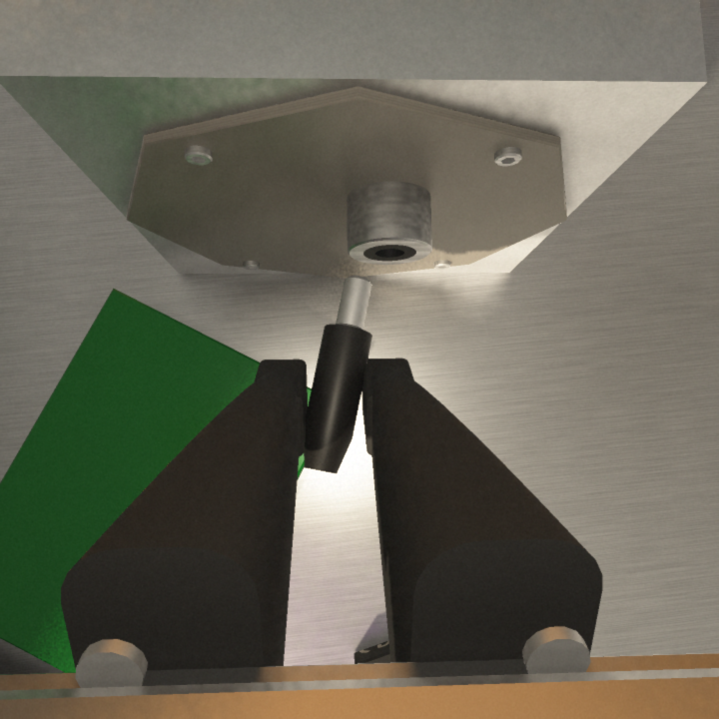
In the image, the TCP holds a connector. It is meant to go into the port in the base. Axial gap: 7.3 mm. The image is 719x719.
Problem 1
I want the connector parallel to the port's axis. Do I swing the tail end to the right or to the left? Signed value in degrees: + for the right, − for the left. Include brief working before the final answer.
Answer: Tip at (358, 278)
30 mm back along its center line: (329, 427)
If it were straight, that would be at (361, 430)
The difference has a component of 31.5 px to the left
At about 5.22 px/mm, that's 31.5 / 5.22 = 6.0 mm
Its tail end leans asin(6.0 / 30) = 12° that way, so its tip points to the right
Answer: 12
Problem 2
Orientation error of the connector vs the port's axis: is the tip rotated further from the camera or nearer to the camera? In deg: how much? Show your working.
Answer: If it were straight, the connector would be seen about 75° from end-on
It's seen about 72° from end-on
Its tail end leans 75 - 72 = 3° nearer to the camera, so its tip points further from the camera
Answer: 3° further
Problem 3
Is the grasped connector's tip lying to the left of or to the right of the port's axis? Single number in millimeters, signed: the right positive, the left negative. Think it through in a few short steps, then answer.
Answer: Tip at (358, 278), port at (389, 253)
Gap along the axis ≈ 7.3 mm
Pushed straight in, it lands at (358, 243)
Its miss has a component of 31.2 px to the left
Scale that way ≈ 4.86 px/mm
Offset = 31.2 / 4.86 = 6.4 mm
Answer: -6.4
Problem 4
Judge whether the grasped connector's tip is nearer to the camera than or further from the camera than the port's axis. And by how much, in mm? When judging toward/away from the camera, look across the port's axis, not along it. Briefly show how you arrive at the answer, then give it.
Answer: Tip at (358, 278), port at (389, 253)
Gap along the axis ≈ 7.3 mm
Pushed straight in, it lands at (358, 243)
Its miss has a component of 10.3 px nearer to the camera
Scale that way ≈ 1.51 px/mm
Offset = 10.3 / 1.51 = 6.8 mm
Answer: 6.8 mm nearer
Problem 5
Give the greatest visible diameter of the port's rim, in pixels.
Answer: 29
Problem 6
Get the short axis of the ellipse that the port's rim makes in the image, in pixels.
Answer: 9
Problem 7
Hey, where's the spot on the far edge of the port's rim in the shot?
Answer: (389, 257)
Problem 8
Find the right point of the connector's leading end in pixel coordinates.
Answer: (368, 280)
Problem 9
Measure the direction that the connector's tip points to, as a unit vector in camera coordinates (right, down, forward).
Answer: [0.19, -0.96, 0.19]
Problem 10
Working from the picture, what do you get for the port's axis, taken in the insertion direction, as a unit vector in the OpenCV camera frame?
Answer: [-0.02, -0.99, 0.13]
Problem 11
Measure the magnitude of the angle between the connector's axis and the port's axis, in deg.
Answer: 12
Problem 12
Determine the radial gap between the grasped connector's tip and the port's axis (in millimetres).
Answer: 9.4
